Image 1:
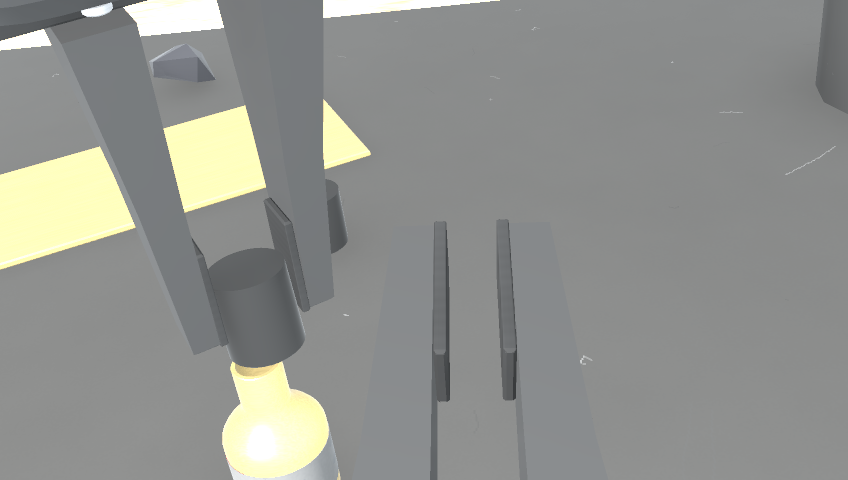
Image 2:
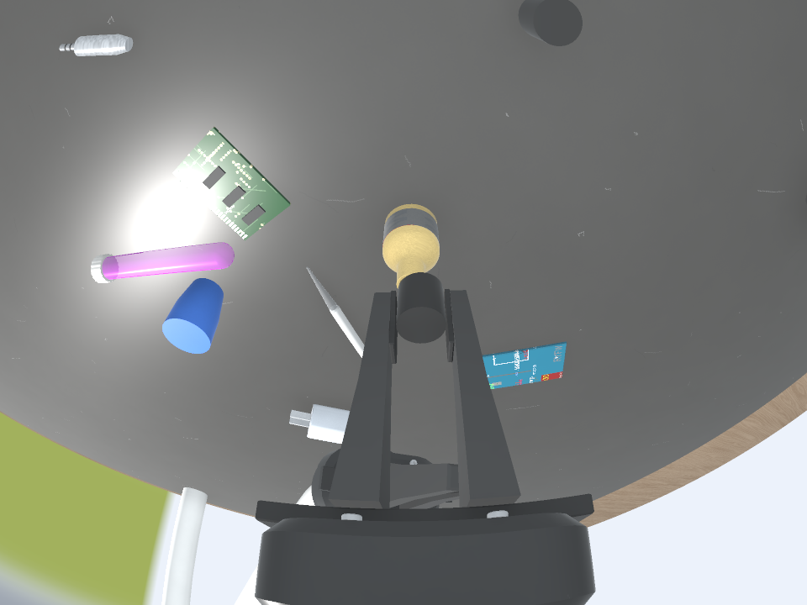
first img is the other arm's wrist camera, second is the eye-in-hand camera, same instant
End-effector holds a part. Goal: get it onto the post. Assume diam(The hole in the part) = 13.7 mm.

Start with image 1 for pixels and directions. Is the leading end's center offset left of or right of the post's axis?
Right
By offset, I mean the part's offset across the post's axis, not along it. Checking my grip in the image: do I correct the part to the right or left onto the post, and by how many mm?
Left, 4 mm
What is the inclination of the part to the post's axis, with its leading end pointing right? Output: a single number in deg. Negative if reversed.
1
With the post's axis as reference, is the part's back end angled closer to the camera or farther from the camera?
Farther
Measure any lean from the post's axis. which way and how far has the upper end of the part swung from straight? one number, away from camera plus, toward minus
+5°
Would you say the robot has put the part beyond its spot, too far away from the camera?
Yes
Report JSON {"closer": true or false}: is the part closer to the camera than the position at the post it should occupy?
{"closer": false}
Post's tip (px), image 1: (255, 362)
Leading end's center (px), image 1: (267, 344)
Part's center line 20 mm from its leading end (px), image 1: (245, 272)
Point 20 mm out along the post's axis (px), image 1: (236, 294)
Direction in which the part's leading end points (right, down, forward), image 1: [0.17, 0.86, 0.48]
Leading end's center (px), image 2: (420, 290)
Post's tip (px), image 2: (411, 285)
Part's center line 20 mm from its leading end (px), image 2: (421, 323)
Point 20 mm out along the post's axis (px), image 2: (411, 321)
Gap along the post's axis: 3 mm
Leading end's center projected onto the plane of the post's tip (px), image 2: (420, 284)
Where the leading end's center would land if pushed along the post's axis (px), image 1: (270, 355)
